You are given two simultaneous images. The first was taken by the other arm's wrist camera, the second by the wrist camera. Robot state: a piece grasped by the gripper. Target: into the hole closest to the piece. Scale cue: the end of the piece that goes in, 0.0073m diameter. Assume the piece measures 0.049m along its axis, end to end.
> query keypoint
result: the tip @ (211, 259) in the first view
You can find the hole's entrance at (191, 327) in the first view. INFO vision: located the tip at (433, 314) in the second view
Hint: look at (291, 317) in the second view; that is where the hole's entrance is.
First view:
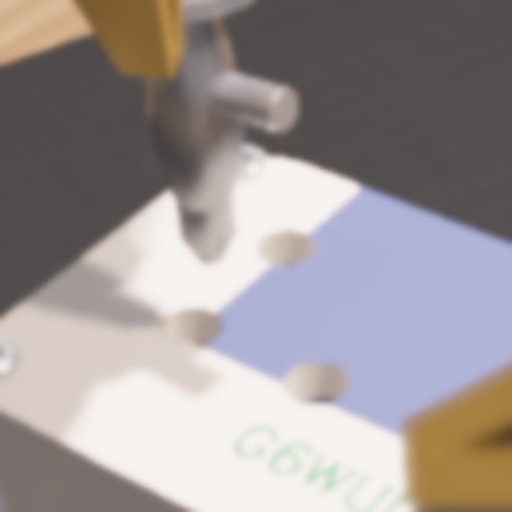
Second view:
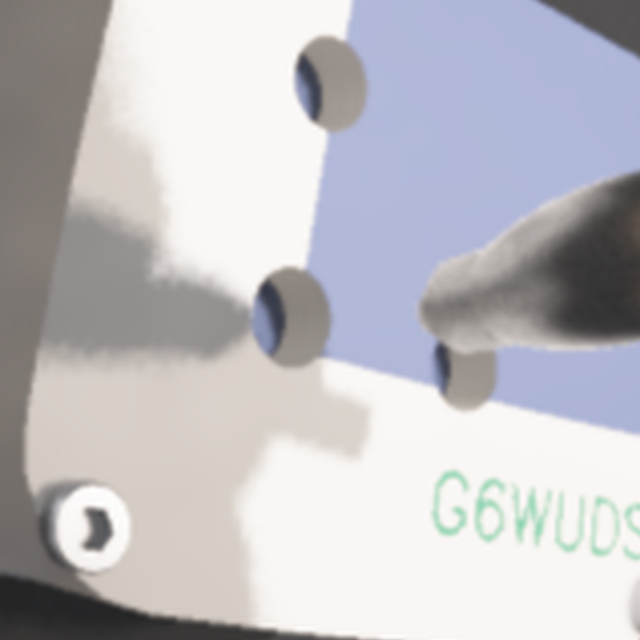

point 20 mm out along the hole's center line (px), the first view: (175, 202)
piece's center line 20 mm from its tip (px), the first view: (195, 111)
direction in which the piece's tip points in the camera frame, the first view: [0.04, 0.86, 0.51]
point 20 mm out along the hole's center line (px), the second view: (468, 312)
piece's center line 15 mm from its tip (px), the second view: (569, 276)
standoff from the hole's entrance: 12.2 mm
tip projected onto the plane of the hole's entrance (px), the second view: (330, 317)
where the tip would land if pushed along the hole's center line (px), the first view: (220, 334)
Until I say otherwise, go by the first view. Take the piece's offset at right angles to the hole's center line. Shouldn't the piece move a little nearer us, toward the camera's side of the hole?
No
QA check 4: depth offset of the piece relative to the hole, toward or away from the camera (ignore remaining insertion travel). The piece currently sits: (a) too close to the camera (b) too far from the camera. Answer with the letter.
a
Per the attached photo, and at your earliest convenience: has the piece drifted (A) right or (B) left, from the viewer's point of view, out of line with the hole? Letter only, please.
A
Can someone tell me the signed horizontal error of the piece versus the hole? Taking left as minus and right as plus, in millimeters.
+3.5 mm
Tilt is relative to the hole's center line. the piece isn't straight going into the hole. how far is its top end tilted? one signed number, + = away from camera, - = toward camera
+9.5°
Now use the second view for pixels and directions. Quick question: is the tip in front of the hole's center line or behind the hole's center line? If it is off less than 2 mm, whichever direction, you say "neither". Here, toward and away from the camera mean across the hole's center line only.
behind
